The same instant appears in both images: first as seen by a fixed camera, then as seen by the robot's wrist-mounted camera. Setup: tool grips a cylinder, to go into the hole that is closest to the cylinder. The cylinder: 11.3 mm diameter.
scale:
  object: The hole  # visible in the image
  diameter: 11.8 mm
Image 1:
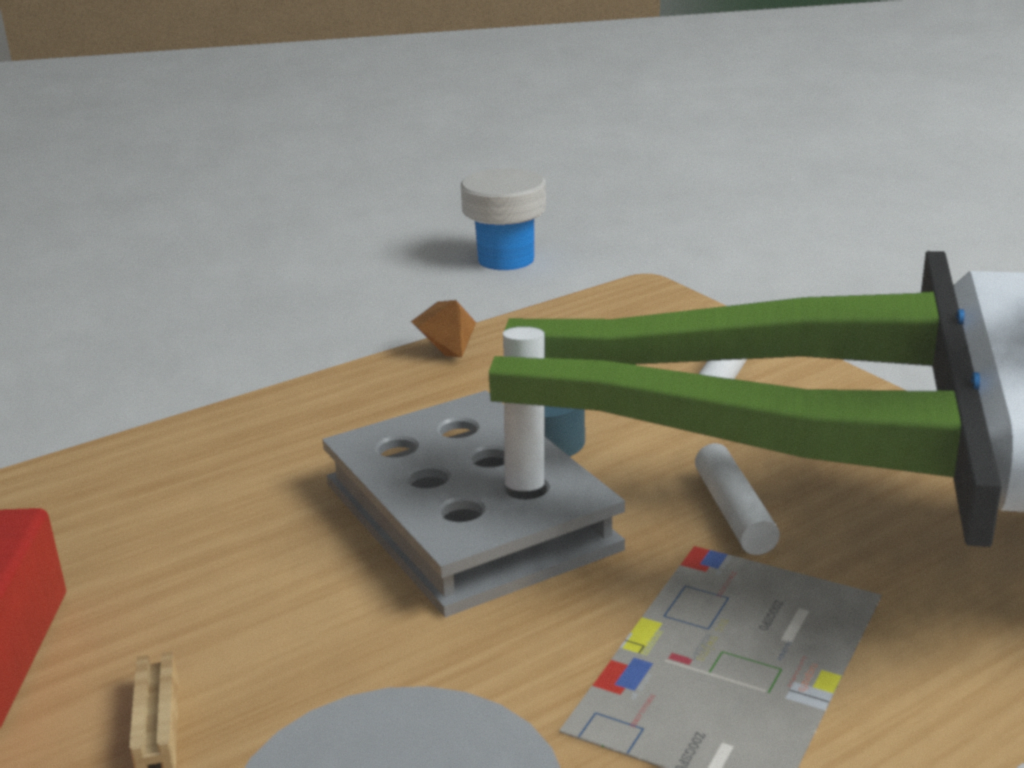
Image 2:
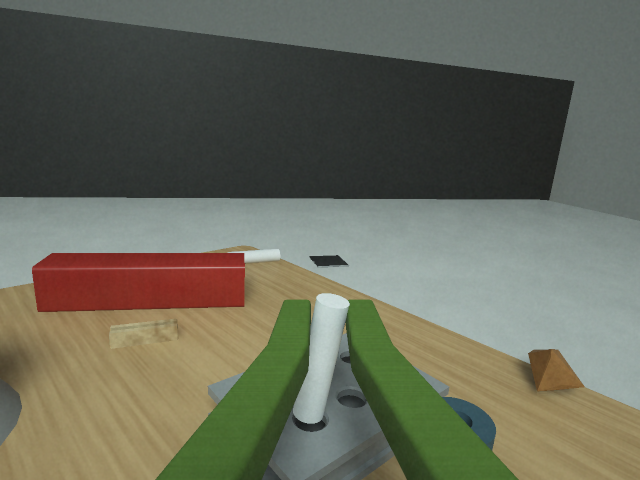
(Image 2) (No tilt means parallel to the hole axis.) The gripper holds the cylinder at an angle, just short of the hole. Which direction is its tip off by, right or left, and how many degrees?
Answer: Left, 7.7 degrees
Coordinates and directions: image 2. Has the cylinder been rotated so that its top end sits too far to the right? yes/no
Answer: yes
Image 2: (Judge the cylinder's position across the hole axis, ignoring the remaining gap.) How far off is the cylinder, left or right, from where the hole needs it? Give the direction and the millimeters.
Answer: 1 mm left
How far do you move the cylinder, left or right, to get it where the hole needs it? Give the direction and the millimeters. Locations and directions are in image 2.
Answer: 1 mm right
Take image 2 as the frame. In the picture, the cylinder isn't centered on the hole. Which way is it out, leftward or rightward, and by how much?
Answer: Leftward, 1 mm
